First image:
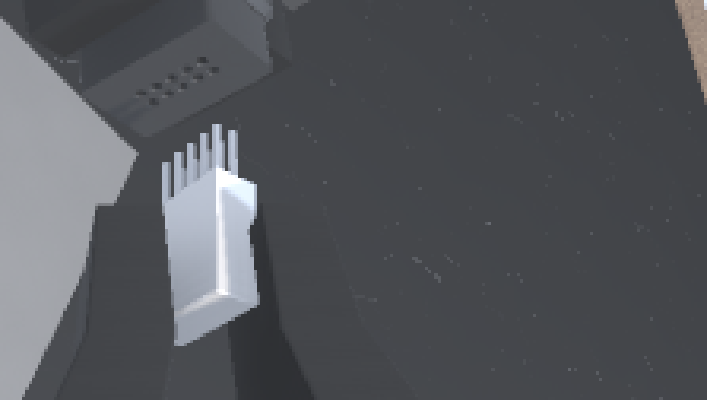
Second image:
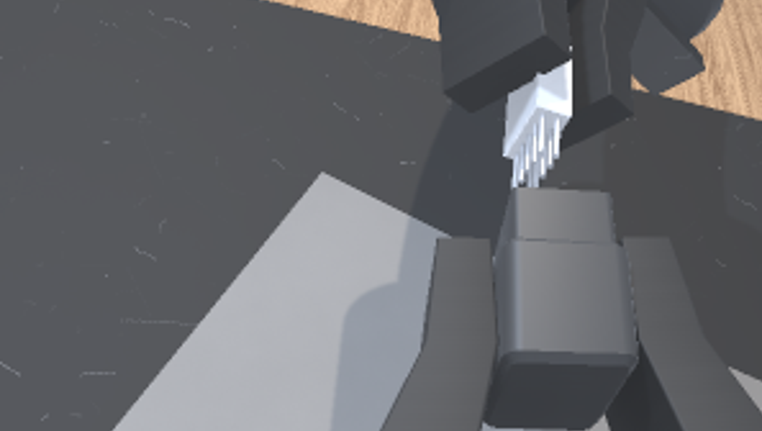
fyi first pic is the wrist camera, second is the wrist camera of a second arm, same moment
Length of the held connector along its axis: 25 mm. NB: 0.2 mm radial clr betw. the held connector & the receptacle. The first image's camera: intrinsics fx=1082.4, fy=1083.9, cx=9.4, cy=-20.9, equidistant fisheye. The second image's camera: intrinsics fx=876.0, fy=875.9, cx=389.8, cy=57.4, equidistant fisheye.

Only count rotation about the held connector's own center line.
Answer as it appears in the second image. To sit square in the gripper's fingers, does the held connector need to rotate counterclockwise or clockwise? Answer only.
Clockwise
